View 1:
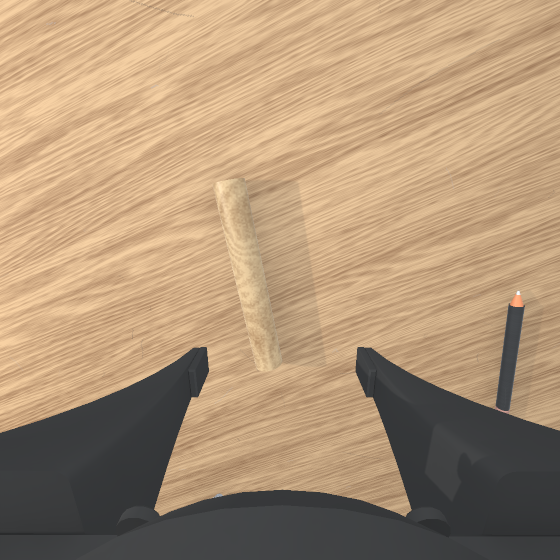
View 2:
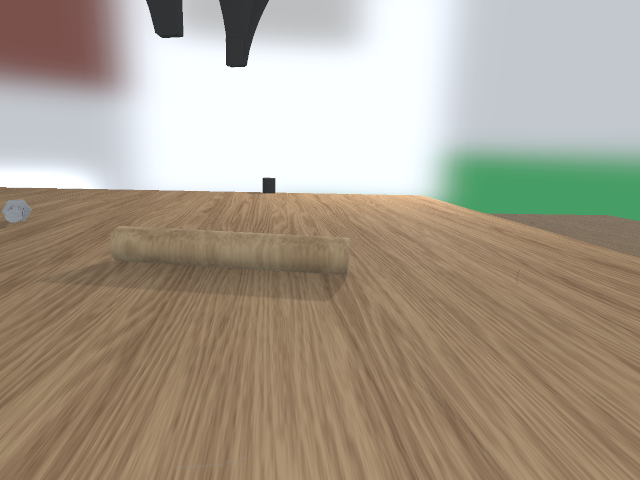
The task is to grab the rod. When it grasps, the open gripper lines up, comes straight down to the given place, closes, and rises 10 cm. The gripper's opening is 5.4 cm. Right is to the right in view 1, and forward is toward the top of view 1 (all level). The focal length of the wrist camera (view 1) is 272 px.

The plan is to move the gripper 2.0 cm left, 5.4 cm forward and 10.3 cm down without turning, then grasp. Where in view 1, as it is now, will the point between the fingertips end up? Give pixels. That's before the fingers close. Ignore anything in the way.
(252, 202)

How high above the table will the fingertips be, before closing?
1.1 cm

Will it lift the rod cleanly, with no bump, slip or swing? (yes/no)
yes

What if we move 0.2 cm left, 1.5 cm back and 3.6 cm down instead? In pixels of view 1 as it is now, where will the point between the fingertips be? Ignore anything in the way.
(277, 344)

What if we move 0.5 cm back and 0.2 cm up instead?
(282, 373)
